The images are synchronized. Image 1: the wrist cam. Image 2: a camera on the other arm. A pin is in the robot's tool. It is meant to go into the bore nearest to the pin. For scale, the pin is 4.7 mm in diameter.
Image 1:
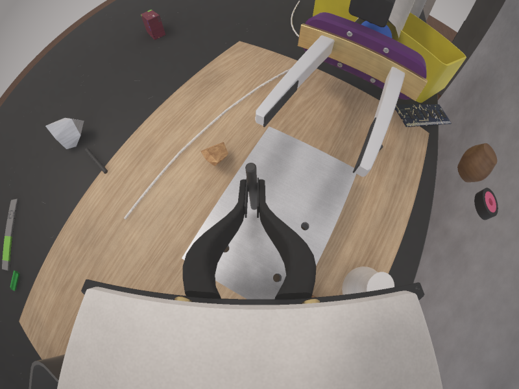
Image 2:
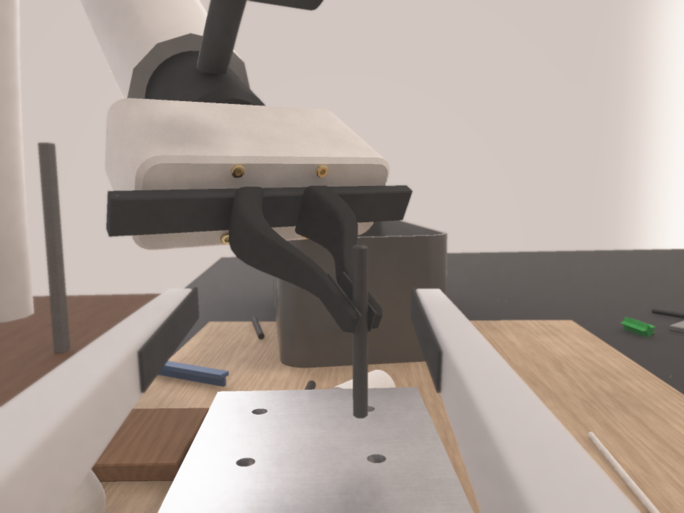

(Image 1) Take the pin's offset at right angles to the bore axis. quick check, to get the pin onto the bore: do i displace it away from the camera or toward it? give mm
away from the camera, 8.6 mm

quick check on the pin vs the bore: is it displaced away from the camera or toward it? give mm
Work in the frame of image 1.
toward the camera, 8.6 mm
